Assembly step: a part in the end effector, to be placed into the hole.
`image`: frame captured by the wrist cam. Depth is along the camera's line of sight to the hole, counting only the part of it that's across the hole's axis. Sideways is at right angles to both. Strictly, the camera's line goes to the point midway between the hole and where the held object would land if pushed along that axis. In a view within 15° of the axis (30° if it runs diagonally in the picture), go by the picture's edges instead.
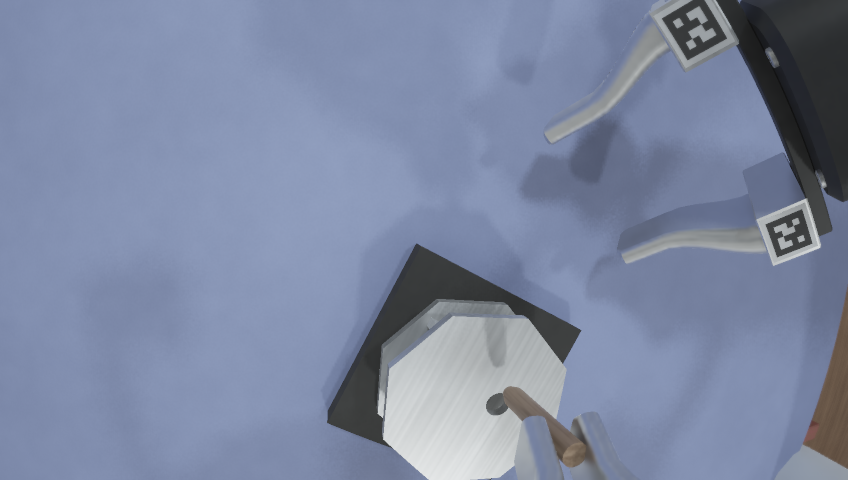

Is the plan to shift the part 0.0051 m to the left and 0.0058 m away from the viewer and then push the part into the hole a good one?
Not yet. Tilt the part's rear end 2° to the left and 3° away from the viewer, pivoting on its tip. Then make that move, and push it straight in.
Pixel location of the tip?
(509, 392)
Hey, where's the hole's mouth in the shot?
(498, 404)
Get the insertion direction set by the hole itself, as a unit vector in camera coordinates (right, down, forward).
[-0.19, -0.11, 0.98]
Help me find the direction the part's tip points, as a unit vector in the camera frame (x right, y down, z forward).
[-0.19, -0.04, 0.98]
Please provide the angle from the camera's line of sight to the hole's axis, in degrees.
34°
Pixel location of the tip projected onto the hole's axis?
(506, 415)
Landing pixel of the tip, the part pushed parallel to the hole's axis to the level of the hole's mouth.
(500, 382)
